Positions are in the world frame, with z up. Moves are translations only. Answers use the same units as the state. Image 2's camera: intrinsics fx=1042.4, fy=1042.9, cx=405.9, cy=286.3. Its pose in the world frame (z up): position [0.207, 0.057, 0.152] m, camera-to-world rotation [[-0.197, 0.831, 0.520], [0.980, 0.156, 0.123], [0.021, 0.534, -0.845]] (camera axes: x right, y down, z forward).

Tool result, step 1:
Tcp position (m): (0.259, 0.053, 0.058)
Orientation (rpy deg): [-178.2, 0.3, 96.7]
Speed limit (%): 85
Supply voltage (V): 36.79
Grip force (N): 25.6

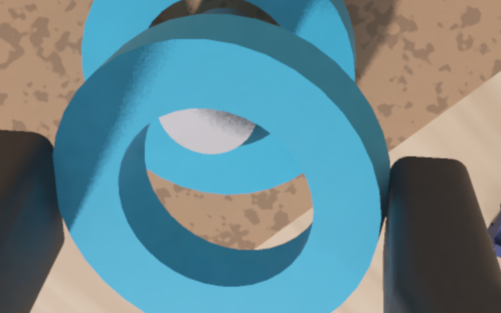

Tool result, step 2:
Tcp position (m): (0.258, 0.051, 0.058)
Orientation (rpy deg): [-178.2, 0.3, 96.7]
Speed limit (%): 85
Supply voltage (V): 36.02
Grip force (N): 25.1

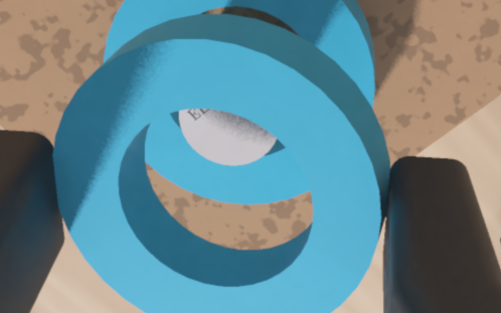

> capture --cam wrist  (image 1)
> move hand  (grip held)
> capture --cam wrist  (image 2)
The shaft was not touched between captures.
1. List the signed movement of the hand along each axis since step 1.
(-0.001, -0.002, 0.000)
